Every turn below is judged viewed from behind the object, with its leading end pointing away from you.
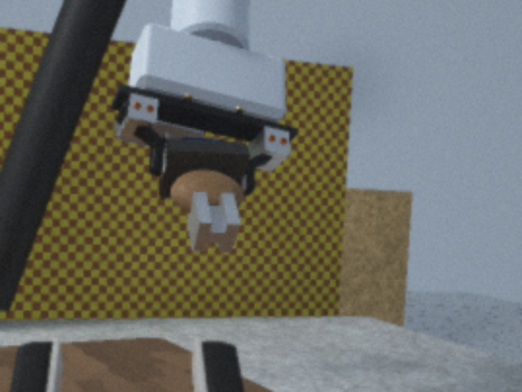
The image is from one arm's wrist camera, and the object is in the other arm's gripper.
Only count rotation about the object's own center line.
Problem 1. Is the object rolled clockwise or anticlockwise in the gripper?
clockwise
